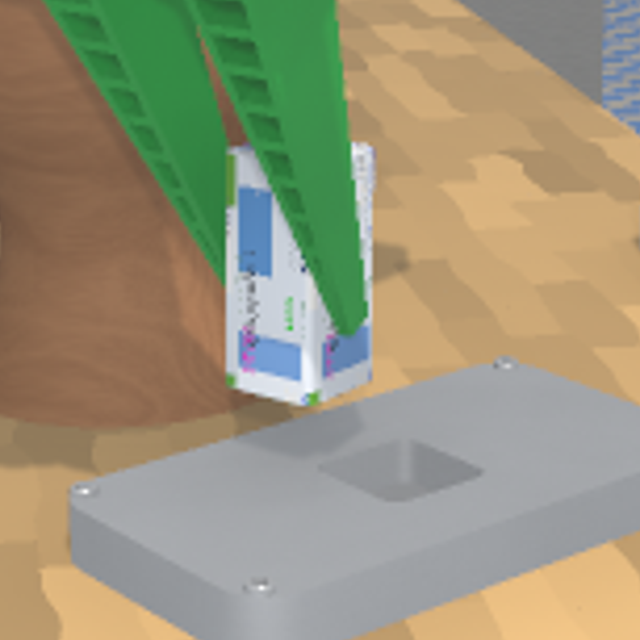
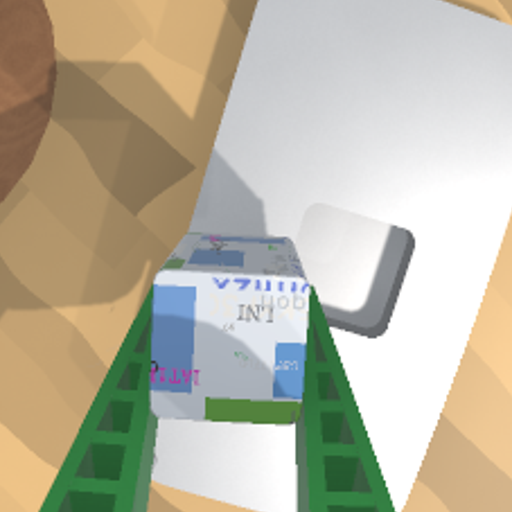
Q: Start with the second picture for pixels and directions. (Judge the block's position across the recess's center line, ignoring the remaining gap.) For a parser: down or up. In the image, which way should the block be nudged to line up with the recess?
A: up

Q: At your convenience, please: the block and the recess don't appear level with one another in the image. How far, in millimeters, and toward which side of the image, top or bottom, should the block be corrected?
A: Toward the top, 1 mm

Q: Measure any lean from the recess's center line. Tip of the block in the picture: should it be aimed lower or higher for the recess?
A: higher

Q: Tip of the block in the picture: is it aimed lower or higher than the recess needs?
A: lower

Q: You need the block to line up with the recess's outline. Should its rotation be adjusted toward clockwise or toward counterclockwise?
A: It should be adjusted toward clockwise.

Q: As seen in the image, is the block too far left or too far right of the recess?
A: Too far left
